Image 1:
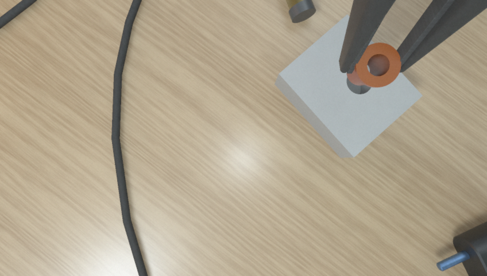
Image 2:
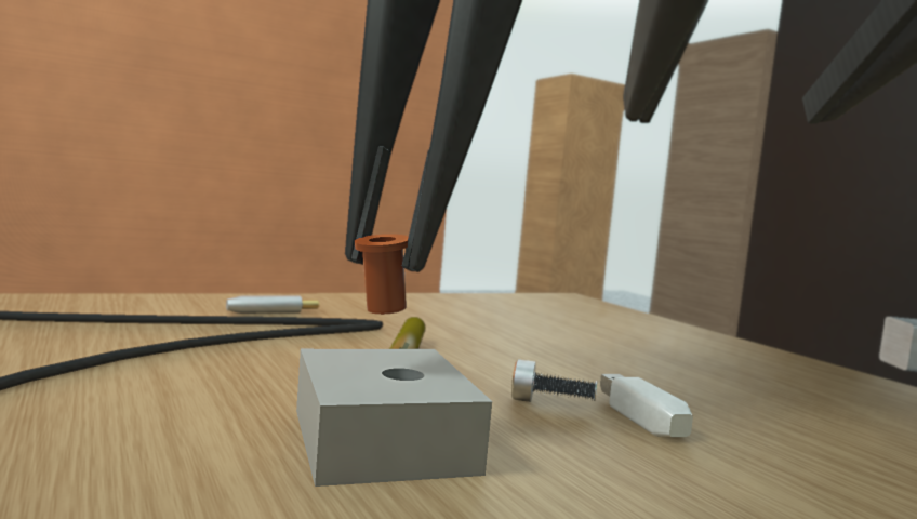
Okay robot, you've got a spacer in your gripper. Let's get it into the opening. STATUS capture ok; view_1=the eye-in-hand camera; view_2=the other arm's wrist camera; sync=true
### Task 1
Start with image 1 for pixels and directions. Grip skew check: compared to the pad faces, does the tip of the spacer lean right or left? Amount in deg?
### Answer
4° right
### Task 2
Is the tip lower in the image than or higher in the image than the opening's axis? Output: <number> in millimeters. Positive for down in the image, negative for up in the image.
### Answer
0.6
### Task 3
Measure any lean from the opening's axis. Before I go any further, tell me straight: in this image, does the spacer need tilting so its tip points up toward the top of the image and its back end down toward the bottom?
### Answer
No
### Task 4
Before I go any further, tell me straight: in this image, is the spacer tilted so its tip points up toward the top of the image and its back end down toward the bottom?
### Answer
Yes
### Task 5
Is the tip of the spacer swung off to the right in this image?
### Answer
Yes.
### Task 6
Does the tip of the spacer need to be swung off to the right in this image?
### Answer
No.
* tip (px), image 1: (360, 71)
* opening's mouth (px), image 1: (359, 81)
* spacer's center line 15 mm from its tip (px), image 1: (372, 67)
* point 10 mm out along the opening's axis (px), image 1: (367, 75)
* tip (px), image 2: (386, 308)
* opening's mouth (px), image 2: (403, 374)
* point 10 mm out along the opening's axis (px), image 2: (405, 341)
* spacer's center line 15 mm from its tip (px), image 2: (383, 259)
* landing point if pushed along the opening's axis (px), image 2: (382, 370)
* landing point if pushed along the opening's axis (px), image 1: (345, 82)
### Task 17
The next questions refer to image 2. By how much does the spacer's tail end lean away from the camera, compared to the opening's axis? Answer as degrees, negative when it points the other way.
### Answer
-7
